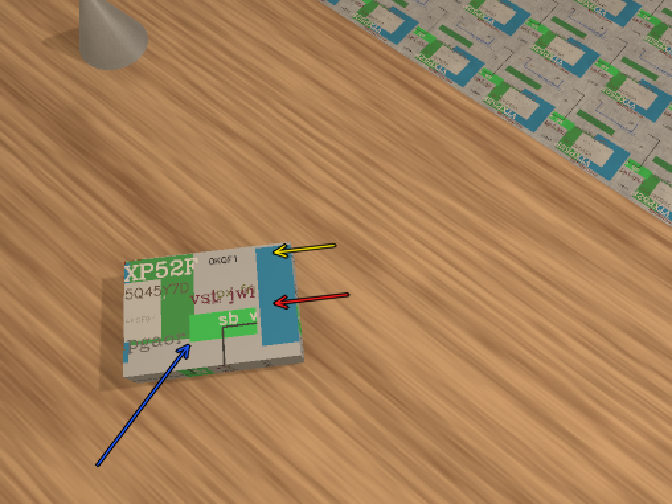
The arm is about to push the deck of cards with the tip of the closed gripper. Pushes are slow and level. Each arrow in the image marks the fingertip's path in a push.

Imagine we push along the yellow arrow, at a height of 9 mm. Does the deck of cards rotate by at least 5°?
Yes.
